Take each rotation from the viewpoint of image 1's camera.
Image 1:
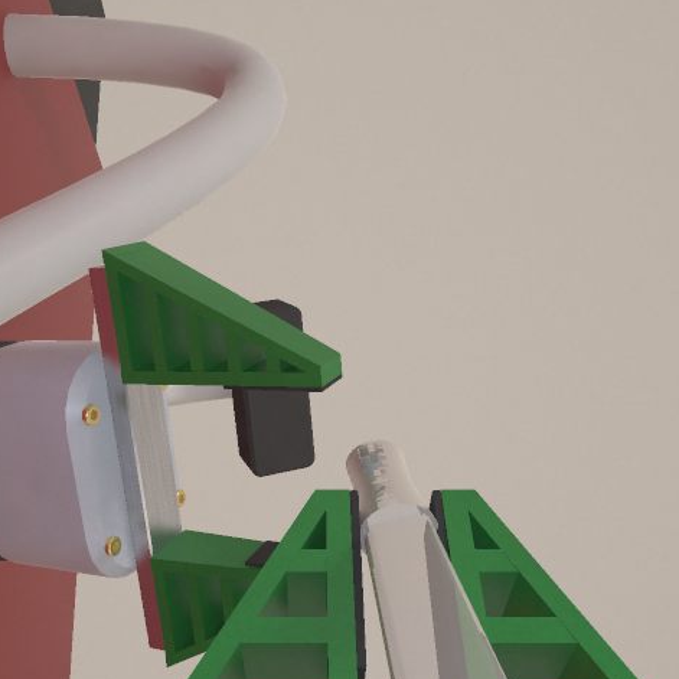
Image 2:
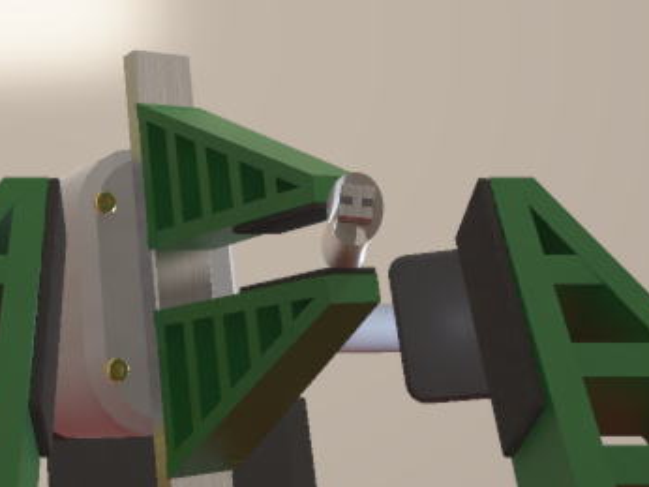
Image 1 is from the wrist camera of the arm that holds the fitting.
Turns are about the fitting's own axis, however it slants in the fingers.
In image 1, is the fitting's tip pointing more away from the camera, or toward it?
away
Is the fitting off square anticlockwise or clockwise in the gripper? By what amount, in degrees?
anticlockwise, 13.2°
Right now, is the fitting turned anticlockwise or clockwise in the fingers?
anticlockwise
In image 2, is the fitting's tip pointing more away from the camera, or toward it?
toward
